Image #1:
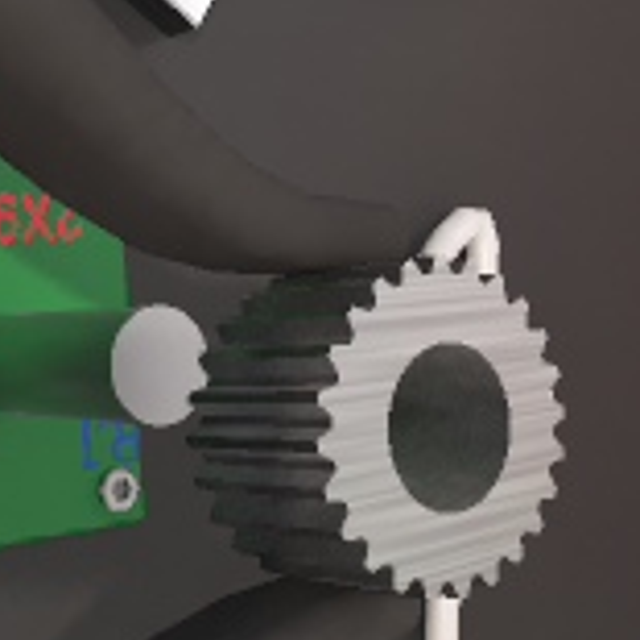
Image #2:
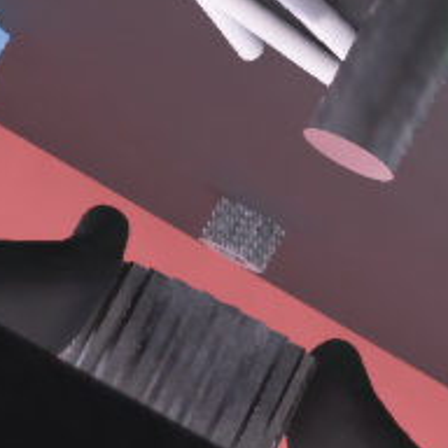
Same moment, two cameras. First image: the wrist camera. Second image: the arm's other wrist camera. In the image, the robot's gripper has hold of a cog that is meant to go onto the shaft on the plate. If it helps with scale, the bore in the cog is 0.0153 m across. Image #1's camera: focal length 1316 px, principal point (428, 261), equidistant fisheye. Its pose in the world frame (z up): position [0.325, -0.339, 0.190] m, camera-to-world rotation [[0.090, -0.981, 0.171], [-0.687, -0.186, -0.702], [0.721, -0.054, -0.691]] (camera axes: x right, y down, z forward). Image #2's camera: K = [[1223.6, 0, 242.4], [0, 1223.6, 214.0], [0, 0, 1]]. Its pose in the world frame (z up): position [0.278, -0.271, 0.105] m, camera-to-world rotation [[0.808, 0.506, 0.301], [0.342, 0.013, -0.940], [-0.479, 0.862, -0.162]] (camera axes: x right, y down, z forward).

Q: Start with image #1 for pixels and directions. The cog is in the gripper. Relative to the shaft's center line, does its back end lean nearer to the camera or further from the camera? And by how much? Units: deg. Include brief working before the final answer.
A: Leading end at (315, 426)
10 mm back along its center line: (381, 427)
If it were straight, that would be at (385, 429)
The difference has a component of 3.6 px nearer to the camera
At about 7.61 px/mm, that's 3.6 / 7.61 = 0.5 mm
Its back end leans asin(0.5 / 10) = 3° that way, so its leading end points further from the camera
So: 3° nearer
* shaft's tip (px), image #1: (161, 365)
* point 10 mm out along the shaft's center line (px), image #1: (211, 366)
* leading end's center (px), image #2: (214, 313)
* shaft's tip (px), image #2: (347, 154)
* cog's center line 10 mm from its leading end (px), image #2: (180, 380)
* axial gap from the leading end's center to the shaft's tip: 28.3 mm
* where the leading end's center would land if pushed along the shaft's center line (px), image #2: (314, 132)
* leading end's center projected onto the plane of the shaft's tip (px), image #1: (155, 416)
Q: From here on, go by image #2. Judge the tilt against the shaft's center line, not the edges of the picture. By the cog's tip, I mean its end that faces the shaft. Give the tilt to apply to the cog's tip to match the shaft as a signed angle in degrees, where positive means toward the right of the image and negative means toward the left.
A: +2°
